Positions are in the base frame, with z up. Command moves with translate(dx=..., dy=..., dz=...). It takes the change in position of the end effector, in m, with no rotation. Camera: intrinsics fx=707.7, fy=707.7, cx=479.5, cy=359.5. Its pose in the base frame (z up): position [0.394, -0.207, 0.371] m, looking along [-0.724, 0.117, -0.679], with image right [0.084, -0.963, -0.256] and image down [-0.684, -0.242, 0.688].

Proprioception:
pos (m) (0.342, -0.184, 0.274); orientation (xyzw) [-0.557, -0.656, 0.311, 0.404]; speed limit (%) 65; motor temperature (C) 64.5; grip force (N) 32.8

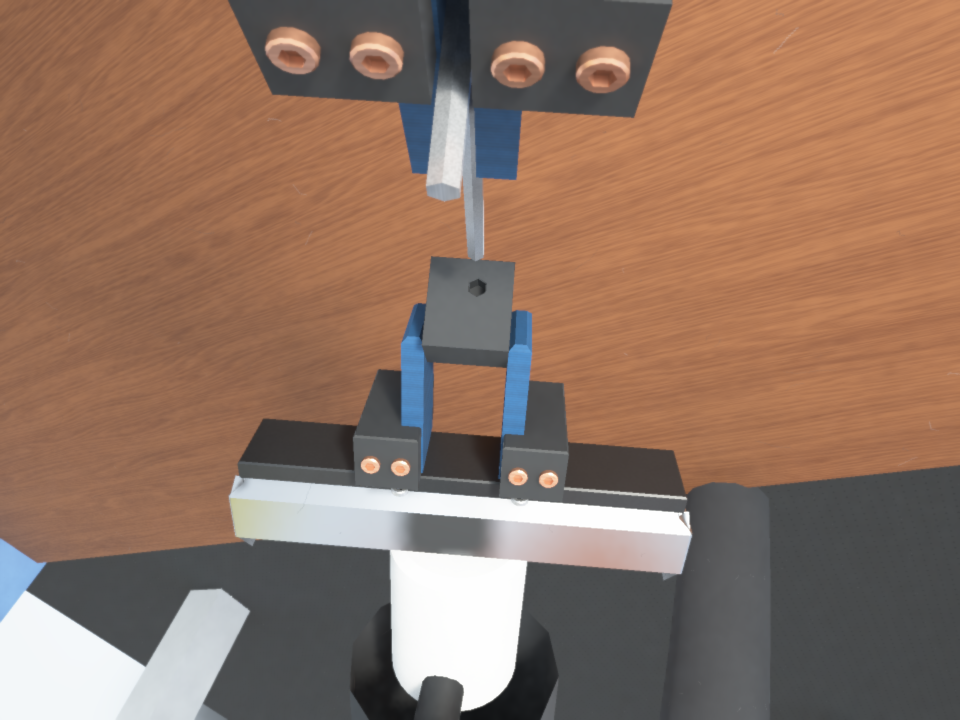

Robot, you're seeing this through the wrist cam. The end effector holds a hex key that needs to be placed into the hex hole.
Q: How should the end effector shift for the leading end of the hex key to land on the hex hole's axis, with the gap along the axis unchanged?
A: translate(dx=0.000, dy=0.000, dz=0.000)
